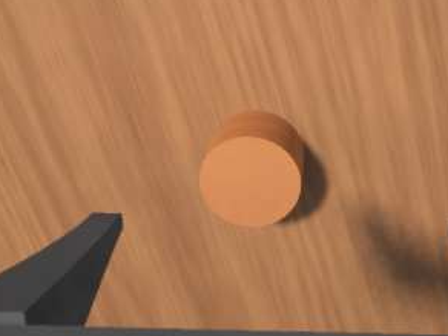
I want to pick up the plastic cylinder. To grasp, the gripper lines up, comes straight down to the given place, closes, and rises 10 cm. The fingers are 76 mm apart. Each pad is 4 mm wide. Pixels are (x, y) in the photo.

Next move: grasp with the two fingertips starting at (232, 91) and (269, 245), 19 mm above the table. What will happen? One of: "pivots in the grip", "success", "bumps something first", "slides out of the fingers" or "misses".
success
